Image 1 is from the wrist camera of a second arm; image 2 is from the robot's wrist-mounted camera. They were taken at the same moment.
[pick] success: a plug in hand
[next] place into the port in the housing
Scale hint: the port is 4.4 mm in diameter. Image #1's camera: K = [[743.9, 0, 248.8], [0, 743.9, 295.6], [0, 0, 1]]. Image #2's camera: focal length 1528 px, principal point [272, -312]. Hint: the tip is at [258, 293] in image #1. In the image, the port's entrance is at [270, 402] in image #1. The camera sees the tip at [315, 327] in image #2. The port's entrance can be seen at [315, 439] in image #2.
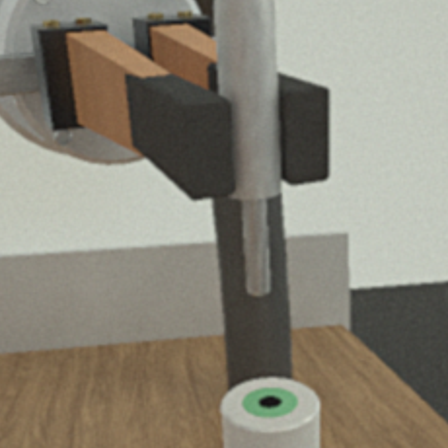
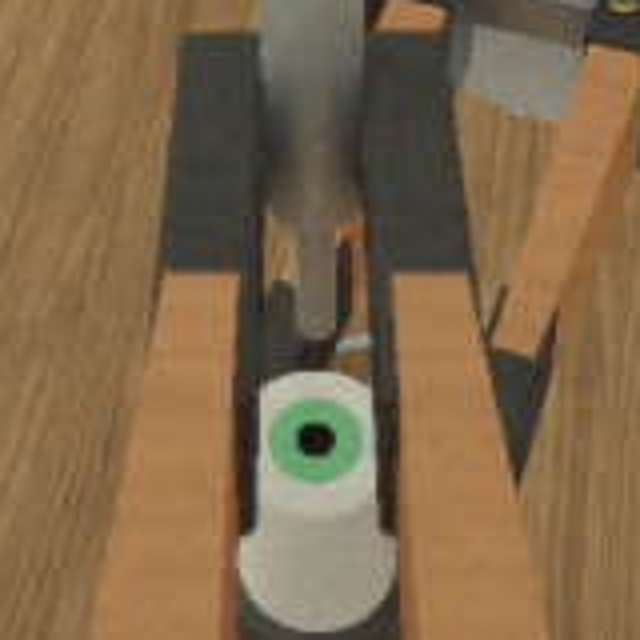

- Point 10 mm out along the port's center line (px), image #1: [268, 353]
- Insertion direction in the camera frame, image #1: [0.05, 0.91, 0.41]
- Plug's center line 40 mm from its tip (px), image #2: [311, 9]
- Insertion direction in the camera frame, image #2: [0.02, 0.89, 0.45]
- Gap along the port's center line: 20.5 mm
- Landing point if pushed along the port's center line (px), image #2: [317, 464]
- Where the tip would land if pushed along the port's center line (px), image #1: [263, 394]

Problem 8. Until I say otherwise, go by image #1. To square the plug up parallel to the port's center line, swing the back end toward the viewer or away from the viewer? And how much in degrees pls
Toward, 1 degree

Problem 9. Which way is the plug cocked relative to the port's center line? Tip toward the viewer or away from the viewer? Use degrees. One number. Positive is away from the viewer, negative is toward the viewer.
-1

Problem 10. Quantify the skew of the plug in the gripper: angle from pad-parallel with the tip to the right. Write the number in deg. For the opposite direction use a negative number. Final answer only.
0

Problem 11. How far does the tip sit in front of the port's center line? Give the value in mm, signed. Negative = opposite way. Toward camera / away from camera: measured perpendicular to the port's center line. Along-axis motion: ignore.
-2.6

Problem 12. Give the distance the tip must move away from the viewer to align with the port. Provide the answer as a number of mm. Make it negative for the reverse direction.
-2.6

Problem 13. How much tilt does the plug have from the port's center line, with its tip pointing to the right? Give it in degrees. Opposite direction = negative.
0

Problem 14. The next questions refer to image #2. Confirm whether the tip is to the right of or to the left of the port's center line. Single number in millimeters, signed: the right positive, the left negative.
+0.1
